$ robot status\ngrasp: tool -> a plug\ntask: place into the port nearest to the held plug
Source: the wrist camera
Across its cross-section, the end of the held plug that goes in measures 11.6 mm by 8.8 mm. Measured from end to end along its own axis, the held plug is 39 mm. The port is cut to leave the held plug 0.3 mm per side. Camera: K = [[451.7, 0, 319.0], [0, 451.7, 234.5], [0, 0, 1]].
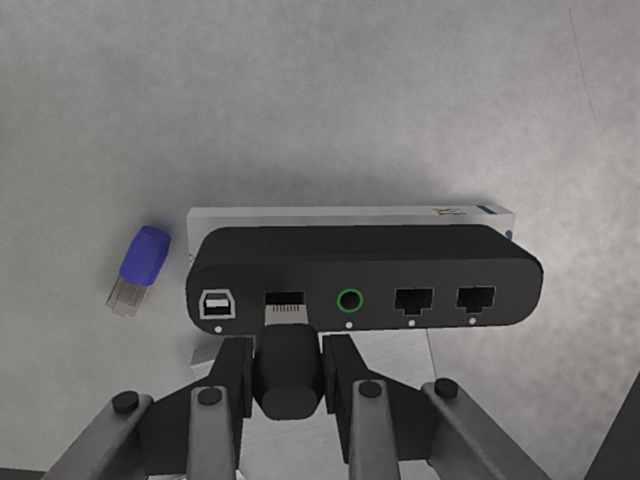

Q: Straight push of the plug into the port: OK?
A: Yes. It's lined up and straight, so guide it straight in.

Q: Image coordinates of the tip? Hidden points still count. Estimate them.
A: (285, 314)

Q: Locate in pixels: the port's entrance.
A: (284, 302)

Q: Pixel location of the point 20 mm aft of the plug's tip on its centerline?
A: (287, 353)

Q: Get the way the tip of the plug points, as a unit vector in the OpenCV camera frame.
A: [-0.09, -0.33, 0.94]

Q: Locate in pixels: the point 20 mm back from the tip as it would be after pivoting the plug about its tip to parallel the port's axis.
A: (288, 353)

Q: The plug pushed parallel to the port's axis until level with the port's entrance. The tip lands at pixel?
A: (285, 301)
